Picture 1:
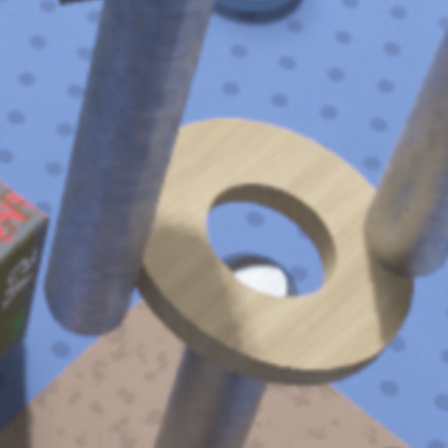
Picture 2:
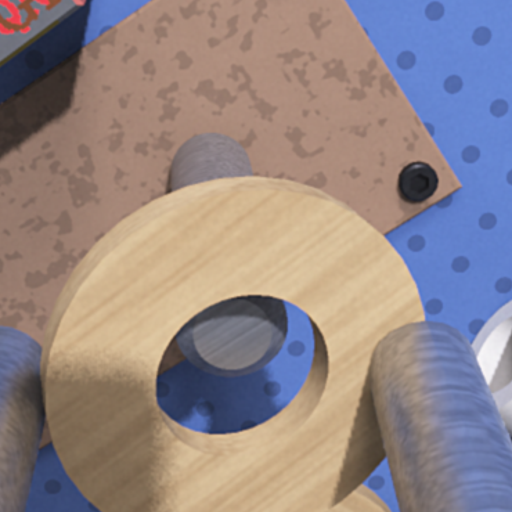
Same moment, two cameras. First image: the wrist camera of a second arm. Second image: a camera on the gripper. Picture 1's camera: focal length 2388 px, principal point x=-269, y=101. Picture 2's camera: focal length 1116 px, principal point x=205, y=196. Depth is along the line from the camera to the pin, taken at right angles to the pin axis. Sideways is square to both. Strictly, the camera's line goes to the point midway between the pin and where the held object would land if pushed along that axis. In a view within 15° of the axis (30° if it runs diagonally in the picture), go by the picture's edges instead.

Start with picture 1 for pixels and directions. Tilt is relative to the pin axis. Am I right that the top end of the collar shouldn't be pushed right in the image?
Yes

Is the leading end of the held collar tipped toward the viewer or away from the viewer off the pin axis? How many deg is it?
Toward, 7 degrees

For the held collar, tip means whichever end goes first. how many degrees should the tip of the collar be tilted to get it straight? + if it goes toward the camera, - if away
-7°
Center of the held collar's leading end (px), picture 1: x=258, y=258
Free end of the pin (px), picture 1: x=254, y=283
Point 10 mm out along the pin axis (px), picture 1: x=268, y=242
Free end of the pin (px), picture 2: x=232, y=334
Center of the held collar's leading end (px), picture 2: x=231, y=357
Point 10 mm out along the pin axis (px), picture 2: x=238, y=379
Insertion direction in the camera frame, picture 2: [-0.04, -0.34, 0.94]
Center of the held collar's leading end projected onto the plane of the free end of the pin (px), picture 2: x=228, y=332
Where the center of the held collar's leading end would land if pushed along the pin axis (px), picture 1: x=250, y=282
